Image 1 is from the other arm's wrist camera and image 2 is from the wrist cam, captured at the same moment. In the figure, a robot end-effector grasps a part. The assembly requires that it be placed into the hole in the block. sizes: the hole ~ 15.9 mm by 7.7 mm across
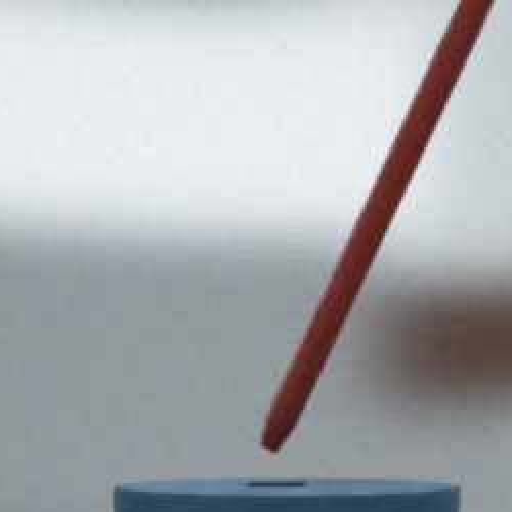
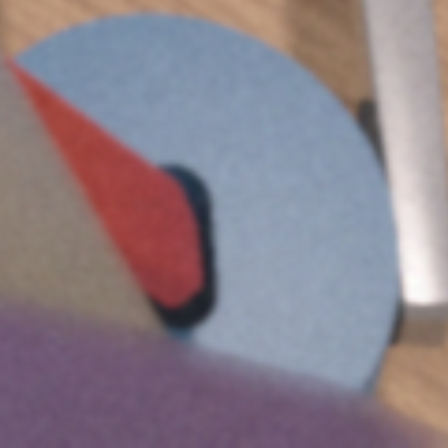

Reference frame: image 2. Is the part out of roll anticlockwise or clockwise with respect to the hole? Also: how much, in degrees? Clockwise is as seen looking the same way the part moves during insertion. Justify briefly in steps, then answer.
Across its leading end, its midline runs from [183, 216] to [192, 292]
Matched to the hole, that would run from [185, 216] to [190, 292]
So it's rolled about 4° anticlockwise
Final answer: anticlockwise, 4 deg

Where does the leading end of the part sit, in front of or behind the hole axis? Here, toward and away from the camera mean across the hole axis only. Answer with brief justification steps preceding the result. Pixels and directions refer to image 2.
Image 2: leading end at [187, 253], hole at [174, 244]
Image 1: leading end at [267, 448], hole at [276, 484]
Let g be the gap along the axis, d the offset away from image 2's camera, and s the offset to the right in image 2
s ≈ 1.2 mm
In image 2 it looks -0.8 mm out along the axis: 0.29 g + 0.96 d - 0.01 s = -0.8
In image 1 it looks 4.8 mm out along the axis: 1.0 g - 0.05 d = 4.8
Solving: g = 4.7 mm, d = -2.2 mm
Final answer: in front

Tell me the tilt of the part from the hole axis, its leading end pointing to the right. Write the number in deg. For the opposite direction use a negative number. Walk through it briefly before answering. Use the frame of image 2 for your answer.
Leading end at [187, 253]
10 mm back along its center line: [137, 218]
If it were straight, that would be at [185, 220]
The difference has a component of 48.1 px to the left
At about 11.36 px/mm, that's 48.1 / 11.36 = 4.2 mm
Its back end leans asin(4.2 / 10) = 25° that way, so its leading end points to the right
Final answer: 25

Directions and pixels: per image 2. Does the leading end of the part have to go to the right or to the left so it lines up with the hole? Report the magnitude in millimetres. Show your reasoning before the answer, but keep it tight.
Leading end at [187, 253], hole at [174, 244]
Gap along the axis ≈ 4.7 mm
Pushed straight in, it lands at [188, 268]
Its miss has a component of 12.7 px to the right
Scale that way ≈ 10.67 px/mm
Offset = 12.7 / 10.67 = 1.2 mm
Final answer: left, 1.2 mm
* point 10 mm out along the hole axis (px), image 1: [276, 407]
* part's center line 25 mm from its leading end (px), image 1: [348, 274]
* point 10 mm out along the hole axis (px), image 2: [171, 212]
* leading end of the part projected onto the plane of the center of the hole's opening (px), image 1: [267, 483]

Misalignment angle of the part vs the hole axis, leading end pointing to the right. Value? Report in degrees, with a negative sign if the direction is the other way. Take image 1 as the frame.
-25
